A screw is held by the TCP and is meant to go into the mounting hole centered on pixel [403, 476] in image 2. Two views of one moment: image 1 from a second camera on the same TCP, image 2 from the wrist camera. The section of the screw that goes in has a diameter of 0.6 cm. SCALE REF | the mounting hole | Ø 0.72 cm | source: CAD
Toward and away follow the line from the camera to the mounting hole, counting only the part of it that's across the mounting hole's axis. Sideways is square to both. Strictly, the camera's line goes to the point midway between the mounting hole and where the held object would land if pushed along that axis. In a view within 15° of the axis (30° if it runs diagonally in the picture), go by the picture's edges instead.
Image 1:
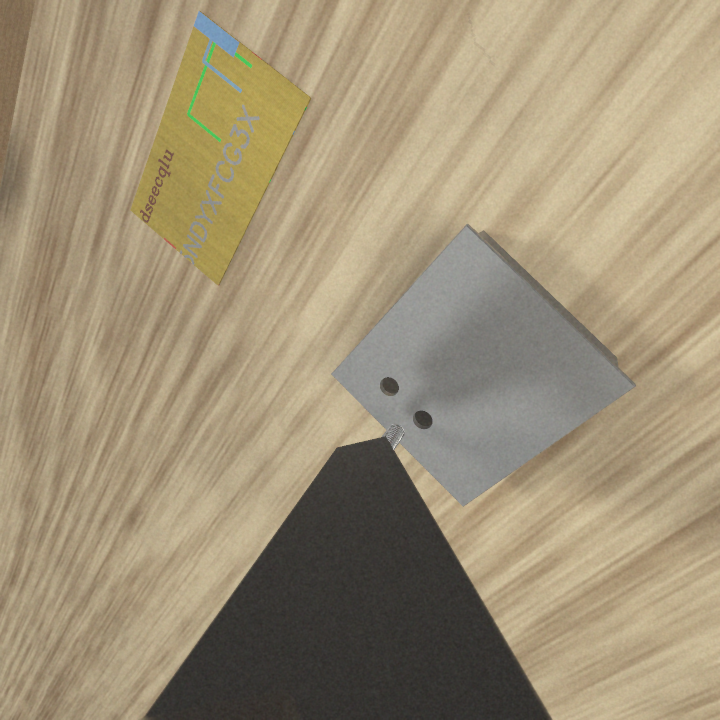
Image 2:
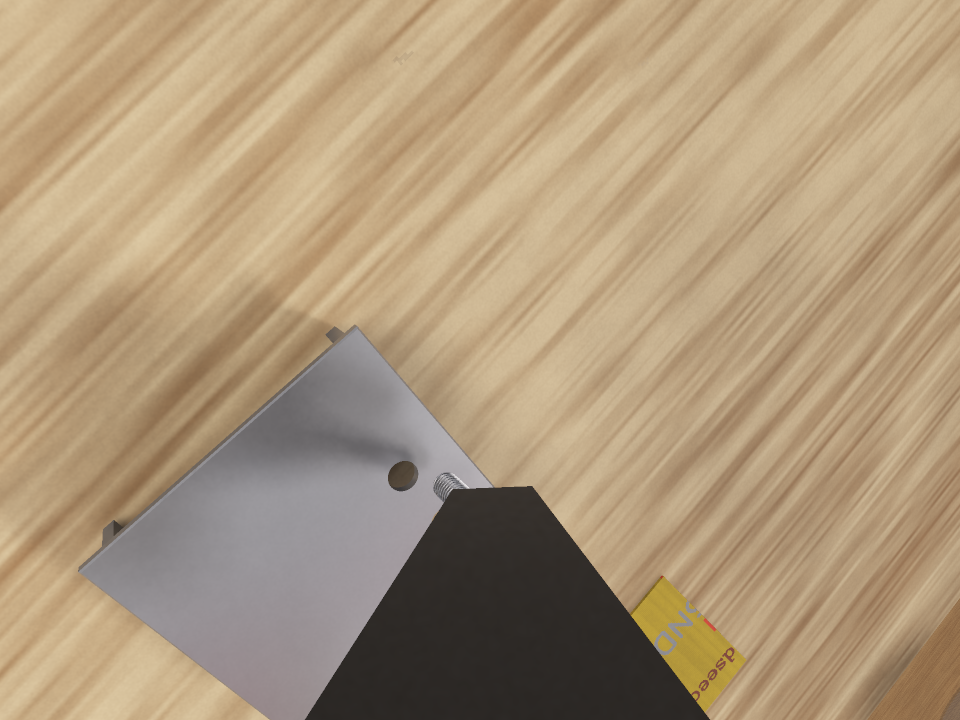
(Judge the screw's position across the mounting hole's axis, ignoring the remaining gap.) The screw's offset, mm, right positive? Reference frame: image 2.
6.7 mm
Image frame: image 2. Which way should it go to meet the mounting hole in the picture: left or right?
Left
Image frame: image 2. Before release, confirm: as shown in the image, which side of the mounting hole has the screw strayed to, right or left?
Right
